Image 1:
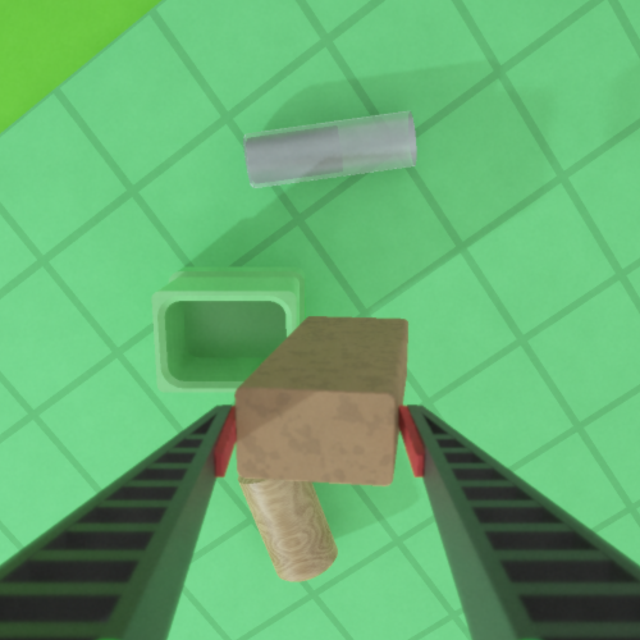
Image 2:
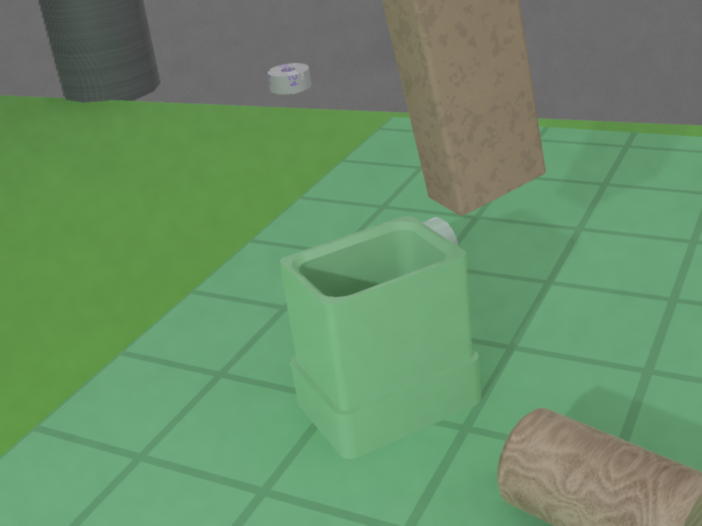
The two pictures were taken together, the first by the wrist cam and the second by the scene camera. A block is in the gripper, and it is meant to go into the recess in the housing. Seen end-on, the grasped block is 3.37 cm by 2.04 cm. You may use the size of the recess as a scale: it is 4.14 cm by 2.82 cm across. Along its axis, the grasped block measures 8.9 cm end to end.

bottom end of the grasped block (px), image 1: [355, 348]
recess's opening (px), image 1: [225, 342]
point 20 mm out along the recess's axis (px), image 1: [217, 356]
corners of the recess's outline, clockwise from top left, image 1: [162, 301], [285, 301], [286, 382], [167, 382]
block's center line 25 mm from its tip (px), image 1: [347, 365]
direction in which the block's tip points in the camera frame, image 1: [0.15, -0.26, 0.95]
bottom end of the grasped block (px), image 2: [486, 184]
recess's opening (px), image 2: [371, 256]
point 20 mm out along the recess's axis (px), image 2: [364, 198]
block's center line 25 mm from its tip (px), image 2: [472, 114]
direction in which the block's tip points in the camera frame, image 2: [0.25, 0.82, 0.52]
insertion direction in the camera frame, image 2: [0.11, 0.87, 0.48]
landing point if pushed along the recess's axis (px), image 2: [488, 214]
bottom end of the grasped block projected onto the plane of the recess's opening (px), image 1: [354, 341]
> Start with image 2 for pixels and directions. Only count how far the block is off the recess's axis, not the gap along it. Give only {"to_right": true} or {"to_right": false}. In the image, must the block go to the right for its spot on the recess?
{"to_right": false}
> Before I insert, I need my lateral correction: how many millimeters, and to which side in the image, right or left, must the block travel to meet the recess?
37.7 mm, left
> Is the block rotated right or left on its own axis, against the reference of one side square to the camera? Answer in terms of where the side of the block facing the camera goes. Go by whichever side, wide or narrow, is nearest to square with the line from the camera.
right
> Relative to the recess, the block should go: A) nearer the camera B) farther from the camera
A
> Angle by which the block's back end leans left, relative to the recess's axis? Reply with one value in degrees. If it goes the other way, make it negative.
8
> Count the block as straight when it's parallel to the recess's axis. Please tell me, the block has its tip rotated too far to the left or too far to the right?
Too far to the right.
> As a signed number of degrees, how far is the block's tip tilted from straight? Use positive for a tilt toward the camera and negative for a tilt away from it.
-4°
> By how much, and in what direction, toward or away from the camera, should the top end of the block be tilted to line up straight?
4° away from the camera
